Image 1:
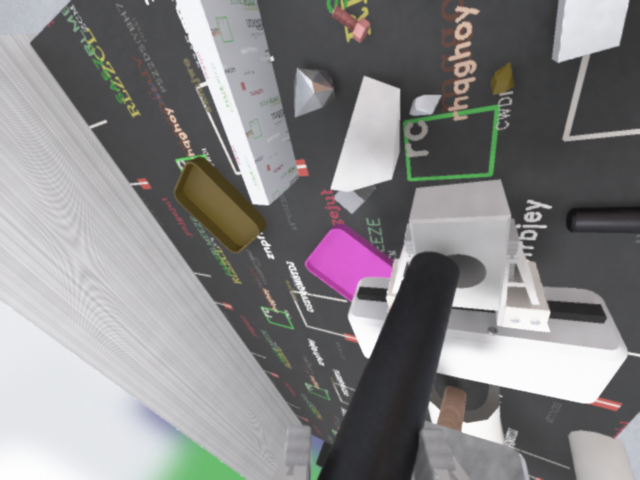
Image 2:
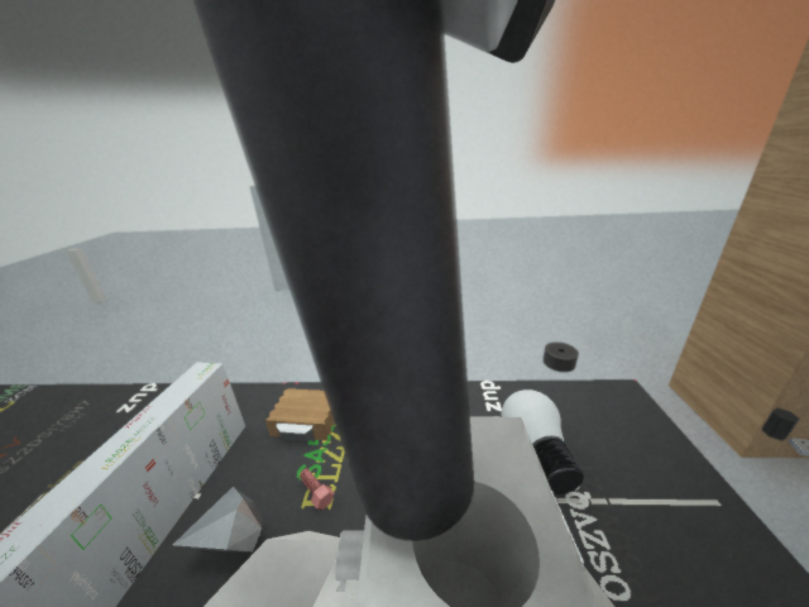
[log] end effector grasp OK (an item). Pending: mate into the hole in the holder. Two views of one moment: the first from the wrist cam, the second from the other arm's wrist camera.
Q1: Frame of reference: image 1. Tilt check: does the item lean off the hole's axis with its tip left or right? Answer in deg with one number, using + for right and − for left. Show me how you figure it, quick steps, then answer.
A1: Tip at (434,266)
50 mm back along its center line: (400,368)
If it were straight, that would be at (426,374)
The difference has a component of 26.4 px left
At about 3.4 px/mm, that's 26.4 / 3.4 = 7.8 mm
Its tail end leans asin(7.8 / 50) = 9° that way, so its tip points right
So: 9
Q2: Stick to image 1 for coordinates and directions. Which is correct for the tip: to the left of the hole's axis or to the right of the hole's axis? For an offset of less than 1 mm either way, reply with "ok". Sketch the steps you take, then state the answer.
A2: Tip at (434,266), hole at (459,272)
Gap along the axis ≈ 4.2 mm
Pushed straight in, it lands at (435,260)
Its miss has a component of 24.2 px left
Scale that way ≈ 2.44 px/mm
Offset = 24.2 / 2.44 = 9.9 mm
So: left
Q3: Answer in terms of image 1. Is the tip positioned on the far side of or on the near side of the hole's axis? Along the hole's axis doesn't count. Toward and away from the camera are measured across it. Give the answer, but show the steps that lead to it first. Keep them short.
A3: Image 1: tip at (434,266), hole at (459,272)
Image 2: tip at (417,484), hole at (474,538)
Let g be the gap along the axis, d the offset away from image 1's camera, and s the offset to the right in image 1
s ≈ -9.9 mm
In image 1 it looks -2.0 mm out along the axis: 0.68 g + 0.73 d + 0.04 s = -2.0
In image 2 it looks 4.4 mm out along the axis: 0.49 g - 0.82 d + 0.28 s = 4.4
Solving: g = 4.3 mm, d = -6.2 mm
So: near side
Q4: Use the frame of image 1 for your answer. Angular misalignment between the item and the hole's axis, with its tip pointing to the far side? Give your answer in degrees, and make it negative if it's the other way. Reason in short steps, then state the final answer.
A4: Tip at (434,266)
50 mm back along its center line: (400,368)
If it were straight, that would be at (426,374)
The difference has a component of 1.6 px to the far side
At about 1.64 px/mm, that's 1.6 / 1.64 = 1.0 mm
Its tail end leans asin(1.0 / 50) = 1° that way, so its tip points to the near side
So: -1
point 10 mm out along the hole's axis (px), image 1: (459,288)
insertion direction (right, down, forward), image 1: [0.37, -0.60, 0.71]
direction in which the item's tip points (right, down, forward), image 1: [0.50, -0.60, 0.62]
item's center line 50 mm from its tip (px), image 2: (363,207)
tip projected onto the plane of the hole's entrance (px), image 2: (416,498)
